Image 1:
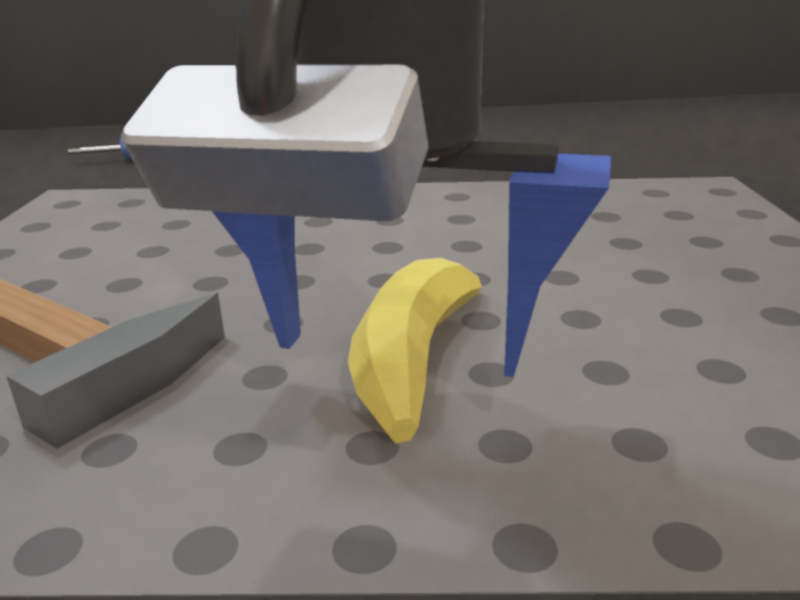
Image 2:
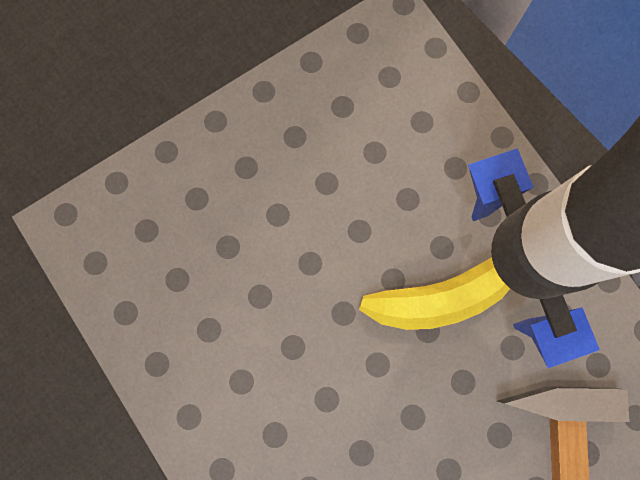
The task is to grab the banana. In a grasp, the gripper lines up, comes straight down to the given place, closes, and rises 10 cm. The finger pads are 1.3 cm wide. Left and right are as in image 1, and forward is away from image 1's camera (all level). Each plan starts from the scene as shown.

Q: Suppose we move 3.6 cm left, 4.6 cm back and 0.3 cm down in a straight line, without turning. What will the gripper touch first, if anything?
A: Nothing

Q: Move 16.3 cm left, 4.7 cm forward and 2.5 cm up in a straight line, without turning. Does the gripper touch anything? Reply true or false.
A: false

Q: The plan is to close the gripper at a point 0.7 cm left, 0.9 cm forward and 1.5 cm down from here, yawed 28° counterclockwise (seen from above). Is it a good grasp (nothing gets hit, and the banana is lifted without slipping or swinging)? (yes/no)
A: yes

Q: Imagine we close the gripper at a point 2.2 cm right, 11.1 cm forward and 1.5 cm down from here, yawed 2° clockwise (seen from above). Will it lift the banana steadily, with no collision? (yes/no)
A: no

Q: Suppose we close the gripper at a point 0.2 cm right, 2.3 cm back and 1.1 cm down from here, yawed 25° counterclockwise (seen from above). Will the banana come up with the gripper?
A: No.

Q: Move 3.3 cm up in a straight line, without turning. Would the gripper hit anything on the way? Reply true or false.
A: false

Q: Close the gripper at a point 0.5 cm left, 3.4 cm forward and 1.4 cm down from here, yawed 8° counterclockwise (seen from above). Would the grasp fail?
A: No

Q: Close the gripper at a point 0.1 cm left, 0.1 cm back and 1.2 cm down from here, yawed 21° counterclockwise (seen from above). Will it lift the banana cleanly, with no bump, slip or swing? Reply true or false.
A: true

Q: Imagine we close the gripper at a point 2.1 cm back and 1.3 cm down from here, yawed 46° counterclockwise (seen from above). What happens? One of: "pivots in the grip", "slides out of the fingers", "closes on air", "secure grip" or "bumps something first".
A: slides out of the fingers

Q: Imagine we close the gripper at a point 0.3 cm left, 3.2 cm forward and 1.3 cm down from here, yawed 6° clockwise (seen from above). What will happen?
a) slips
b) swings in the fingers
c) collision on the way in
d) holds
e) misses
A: d

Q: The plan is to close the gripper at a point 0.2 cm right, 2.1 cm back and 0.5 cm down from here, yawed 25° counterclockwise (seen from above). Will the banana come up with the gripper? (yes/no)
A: no

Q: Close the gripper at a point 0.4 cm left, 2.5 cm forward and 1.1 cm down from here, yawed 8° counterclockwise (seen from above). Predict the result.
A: It's held firmly, and lifts cleanly.

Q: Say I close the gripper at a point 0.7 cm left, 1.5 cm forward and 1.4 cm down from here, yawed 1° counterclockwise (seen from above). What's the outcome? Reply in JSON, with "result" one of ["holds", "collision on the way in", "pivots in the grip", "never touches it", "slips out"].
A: {"result": "holds"}
